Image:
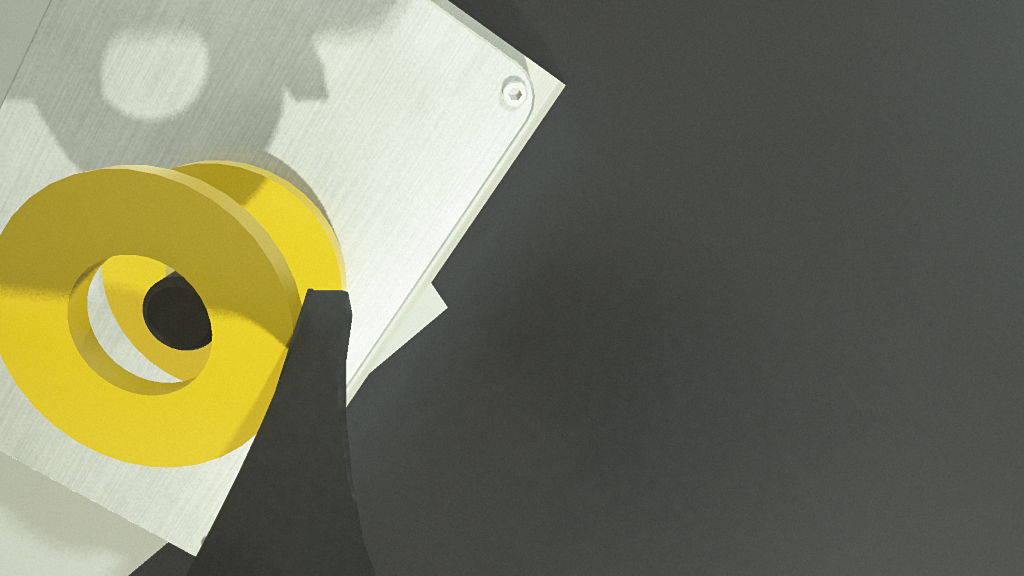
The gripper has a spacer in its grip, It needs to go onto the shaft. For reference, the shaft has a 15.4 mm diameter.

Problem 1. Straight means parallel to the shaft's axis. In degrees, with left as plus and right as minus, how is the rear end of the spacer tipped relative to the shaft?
+4°
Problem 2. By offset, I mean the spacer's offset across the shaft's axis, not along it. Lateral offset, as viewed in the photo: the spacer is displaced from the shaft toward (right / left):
Right
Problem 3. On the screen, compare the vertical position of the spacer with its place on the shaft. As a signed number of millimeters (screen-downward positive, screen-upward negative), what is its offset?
-4.7 mm
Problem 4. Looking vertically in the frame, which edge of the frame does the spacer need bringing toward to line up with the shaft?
The bottom edge
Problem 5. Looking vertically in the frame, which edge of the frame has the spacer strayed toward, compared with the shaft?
The top edge
